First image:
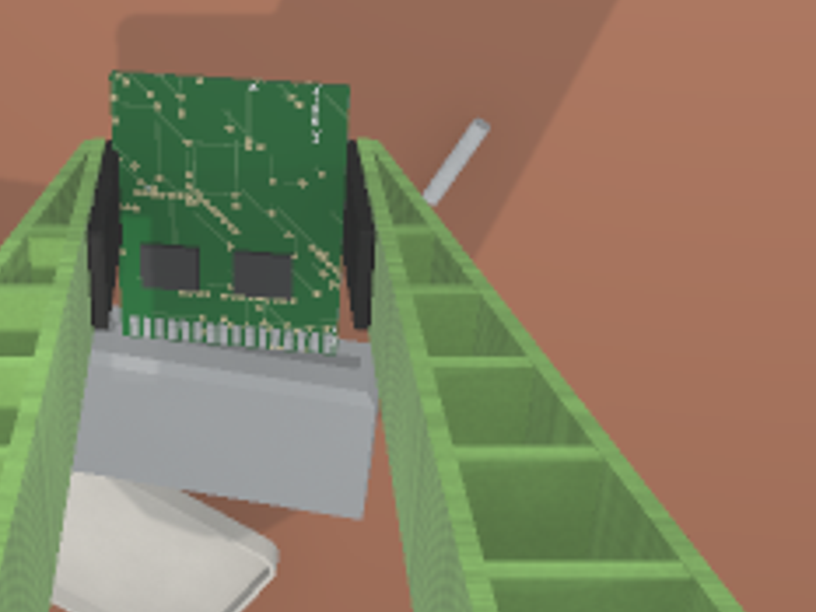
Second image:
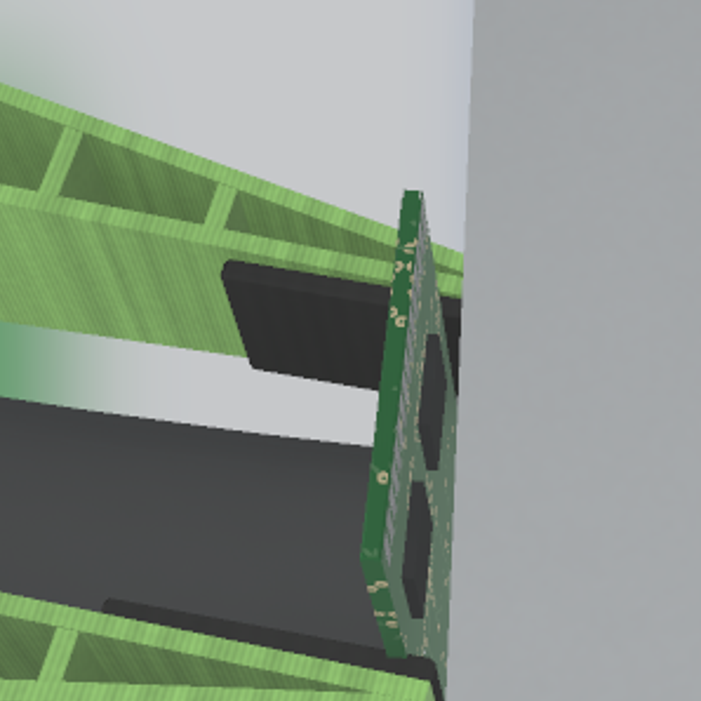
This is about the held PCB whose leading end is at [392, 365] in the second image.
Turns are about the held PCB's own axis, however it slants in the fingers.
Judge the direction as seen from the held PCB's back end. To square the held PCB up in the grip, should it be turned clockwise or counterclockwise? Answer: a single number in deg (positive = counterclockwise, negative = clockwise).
9
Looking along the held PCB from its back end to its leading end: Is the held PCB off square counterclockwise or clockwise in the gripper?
clockwise
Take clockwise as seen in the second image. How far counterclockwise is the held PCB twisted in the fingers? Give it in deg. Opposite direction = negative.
9
